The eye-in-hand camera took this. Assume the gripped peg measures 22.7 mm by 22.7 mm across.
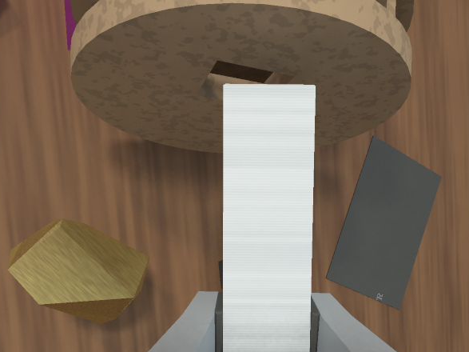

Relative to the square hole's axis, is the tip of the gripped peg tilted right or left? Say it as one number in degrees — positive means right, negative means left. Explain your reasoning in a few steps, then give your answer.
Tip at (266, 101)
50 mm back along its center line: (264, 284)
If it were straight, that would be at (263, 284)
The difference has a component of 1.1 px right
At about 3.55 px/mm, that's 1.1 / 3.55 = 0.3 mm
Its tail end leans asin(0.3 / 50) = 0° that way
Answer: 0
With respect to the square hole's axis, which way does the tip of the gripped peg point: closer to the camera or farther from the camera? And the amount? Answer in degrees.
Closer, 2 degrees
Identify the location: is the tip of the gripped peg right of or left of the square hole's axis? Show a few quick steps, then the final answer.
Tip at (266, 101), square hole at (242, 86)
Gap along the axis ≈ 9.8 mm
Pushed straight in, it lands at (267, 64)
Its miss has a component of 24.3 px right
Scale that way ≈ 3.48 px/mm
Offset = 24.3 / 3.48 = 7.0 mm
Answer: Right
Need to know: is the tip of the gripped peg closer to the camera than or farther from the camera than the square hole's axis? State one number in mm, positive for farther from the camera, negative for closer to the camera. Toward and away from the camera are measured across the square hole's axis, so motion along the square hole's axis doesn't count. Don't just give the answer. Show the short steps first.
Tip at (266, 101), square hole at (242, 86)
Gap along the axis ≈ 9.8 mm
Pushed straight in, it lands at (267, 64)
Its miss has a component of 22.3 px closer to the camera
Scale that way ≈ 1.69 px/mm
Offset = 22.3 / 1.69 = 13.2 mm
Answer: -13.2
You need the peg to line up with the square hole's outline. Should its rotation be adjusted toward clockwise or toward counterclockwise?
It should be adjusted toward clockwise.
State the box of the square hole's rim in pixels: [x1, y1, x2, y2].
[195, 60, 294, 106]
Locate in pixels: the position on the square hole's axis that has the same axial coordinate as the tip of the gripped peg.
(242, 119)
